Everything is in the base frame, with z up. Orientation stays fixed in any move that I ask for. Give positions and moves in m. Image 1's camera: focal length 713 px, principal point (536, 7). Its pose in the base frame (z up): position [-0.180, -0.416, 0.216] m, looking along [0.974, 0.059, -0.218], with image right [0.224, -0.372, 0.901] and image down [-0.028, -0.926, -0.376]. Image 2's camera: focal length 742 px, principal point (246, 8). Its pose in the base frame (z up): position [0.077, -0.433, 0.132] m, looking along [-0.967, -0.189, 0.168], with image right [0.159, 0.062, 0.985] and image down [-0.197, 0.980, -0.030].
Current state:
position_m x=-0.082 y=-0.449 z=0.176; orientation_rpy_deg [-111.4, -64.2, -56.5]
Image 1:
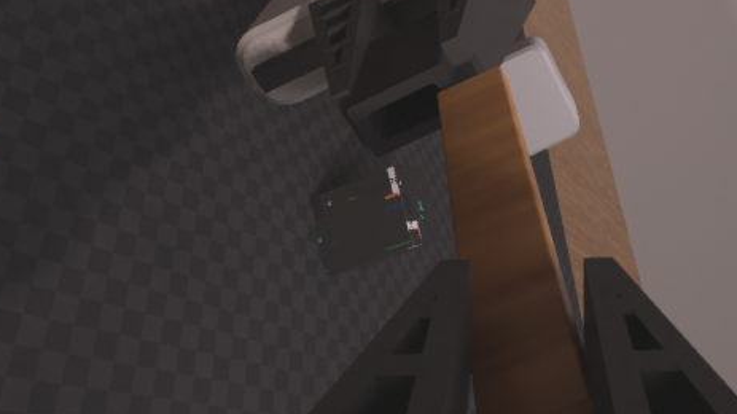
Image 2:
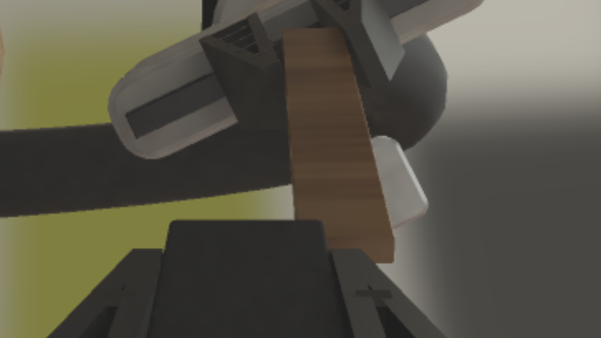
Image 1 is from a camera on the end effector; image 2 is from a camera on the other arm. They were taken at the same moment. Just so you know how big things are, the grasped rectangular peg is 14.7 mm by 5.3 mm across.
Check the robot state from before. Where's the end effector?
x=-0.082 y=-0.449 z=0.176
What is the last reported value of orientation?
[-111.4, -64.2, -56.5]
